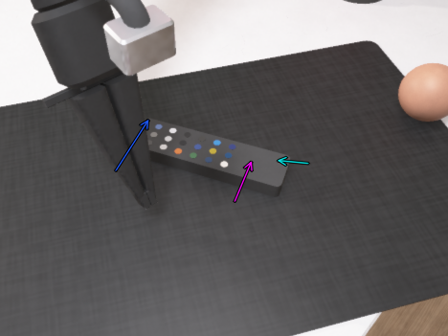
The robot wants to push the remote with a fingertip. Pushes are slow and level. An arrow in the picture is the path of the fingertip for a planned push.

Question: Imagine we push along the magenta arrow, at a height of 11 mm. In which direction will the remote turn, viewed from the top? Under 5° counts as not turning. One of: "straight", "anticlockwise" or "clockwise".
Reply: anticlockwise
